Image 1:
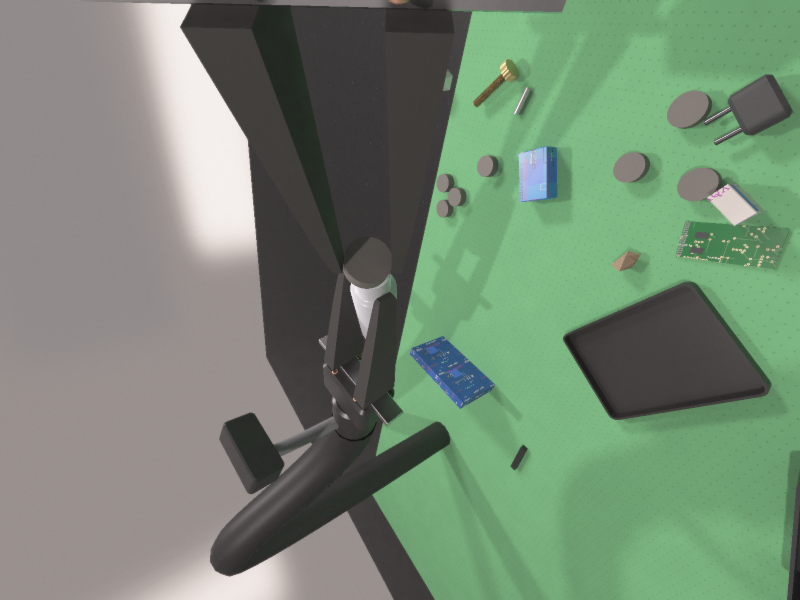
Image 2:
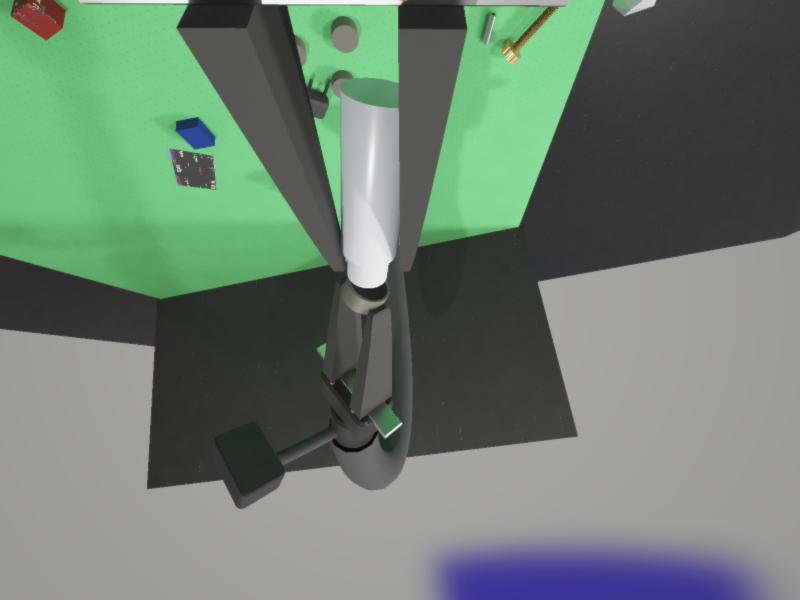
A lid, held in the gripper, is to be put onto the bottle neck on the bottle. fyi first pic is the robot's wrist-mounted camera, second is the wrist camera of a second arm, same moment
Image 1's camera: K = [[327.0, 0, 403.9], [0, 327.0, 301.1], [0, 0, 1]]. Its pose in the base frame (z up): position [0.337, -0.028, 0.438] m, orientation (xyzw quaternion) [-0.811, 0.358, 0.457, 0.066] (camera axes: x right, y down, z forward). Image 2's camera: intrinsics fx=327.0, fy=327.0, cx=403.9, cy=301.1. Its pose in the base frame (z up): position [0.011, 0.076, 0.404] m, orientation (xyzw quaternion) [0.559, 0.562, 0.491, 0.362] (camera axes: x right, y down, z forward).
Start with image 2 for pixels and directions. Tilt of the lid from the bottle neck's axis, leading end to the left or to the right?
right
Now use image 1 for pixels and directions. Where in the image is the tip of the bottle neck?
(371, 271)
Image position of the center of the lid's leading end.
(366, 266)
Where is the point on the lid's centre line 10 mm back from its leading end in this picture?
(368, 261)
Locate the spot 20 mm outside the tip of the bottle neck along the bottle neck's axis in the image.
(369, 254)
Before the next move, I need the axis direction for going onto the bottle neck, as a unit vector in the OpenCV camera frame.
[-0.02, 0.42, 0.91]
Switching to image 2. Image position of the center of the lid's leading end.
(369, 284)
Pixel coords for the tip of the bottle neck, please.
(367, 274)
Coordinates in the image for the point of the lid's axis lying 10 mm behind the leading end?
(363, 294)
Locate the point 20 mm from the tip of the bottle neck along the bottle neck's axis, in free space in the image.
(365, 295)
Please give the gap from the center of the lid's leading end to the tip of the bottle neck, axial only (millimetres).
6.5 mm
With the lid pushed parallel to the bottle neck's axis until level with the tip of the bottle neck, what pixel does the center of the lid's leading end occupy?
(370, 277)
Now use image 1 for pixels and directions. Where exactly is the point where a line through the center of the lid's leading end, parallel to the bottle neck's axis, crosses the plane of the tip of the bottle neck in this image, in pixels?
(366, 271)
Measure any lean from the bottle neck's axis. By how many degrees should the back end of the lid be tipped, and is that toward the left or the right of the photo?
10°, toward the left.
